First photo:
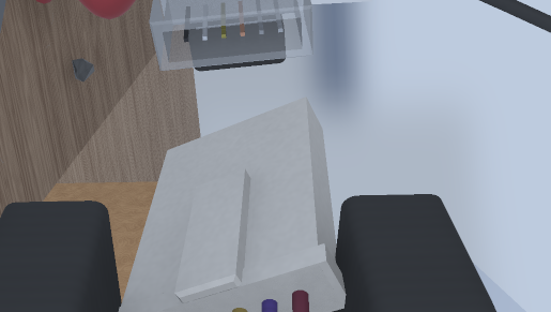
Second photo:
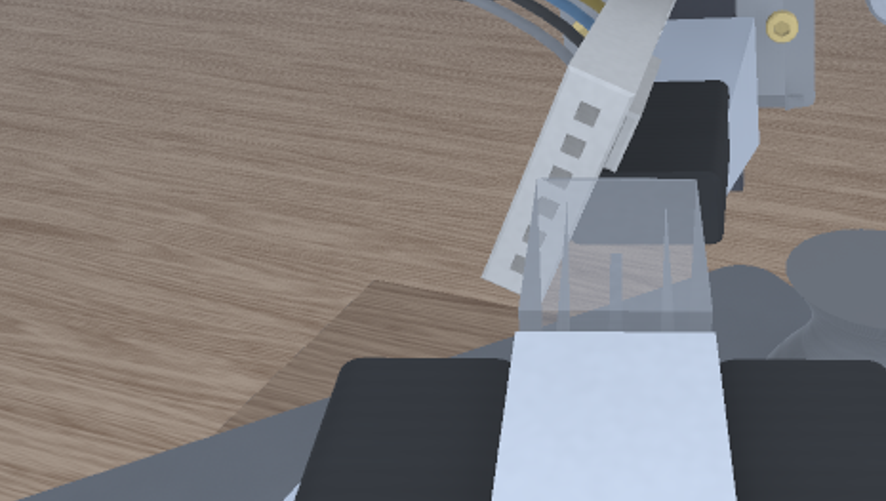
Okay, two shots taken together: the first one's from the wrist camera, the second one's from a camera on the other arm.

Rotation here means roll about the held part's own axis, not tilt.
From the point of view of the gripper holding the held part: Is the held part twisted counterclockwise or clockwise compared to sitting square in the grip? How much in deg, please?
27 degrees counterclockwise
